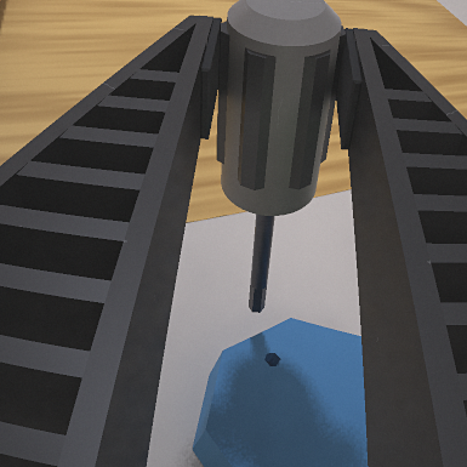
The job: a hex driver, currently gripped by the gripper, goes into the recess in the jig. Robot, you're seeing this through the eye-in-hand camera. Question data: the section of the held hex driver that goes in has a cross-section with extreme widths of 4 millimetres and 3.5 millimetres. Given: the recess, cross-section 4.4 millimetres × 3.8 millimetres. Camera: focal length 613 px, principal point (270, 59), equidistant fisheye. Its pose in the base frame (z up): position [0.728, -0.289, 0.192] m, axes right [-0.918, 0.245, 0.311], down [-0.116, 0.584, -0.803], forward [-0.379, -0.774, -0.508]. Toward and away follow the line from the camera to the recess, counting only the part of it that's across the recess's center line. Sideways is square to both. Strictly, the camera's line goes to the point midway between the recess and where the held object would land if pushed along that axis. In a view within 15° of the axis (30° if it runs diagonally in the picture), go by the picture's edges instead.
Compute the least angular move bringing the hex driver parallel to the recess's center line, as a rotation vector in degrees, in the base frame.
[-5, -13, 0]
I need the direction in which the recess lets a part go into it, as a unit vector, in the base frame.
[0.00, 0.00, -1.00]
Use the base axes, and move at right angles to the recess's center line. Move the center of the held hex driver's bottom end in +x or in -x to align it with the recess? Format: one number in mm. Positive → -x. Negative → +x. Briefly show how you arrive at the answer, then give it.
Move right ≈ 10.4 mm, along [-0.76, 0.65, 0.00]
Move away from the camera ≈ -5.8 mm, along [-0.65, -0.76, 0.00]
x: 10.4 × -0.76 + -5.8 × -0.65 = -4.1 mm
Final answer: 4.1
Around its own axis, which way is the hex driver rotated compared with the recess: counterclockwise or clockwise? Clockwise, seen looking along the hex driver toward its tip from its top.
Clockwise
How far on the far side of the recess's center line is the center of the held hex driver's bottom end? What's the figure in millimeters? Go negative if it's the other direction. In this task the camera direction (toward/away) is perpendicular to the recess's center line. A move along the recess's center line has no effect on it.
5.8
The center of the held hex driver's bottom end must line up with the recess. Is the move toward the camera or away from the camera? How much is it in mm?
Toward, 5.8 mm
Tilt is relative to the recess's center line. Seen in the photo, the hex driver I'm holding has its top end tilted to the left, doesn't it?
Yes
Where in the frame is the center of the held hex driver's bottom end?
(256, 307)
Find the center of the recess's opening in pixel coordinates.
(272, 359)
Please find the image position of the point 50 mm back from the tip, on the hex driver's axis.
(271, 154)
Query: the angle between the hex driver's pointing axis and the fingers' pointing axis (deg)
90°
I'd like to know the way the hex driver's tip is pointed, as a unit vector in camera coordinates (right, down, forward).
[-0.07, 0.86, 0.51]
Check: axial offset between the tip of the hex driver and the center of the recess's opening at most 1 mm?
No
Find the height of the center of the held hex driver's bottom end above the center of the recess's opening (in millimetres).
7.9 mm
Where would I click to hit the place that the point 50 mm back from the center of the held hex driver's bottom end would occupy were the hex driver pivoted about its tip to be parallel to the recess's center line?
(332, 167)
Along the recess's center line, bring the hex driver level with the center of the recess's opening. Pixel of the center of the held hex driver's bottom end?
(247, 323)
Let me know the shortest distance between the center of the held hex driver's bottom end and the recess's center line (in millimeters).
11.9 mm
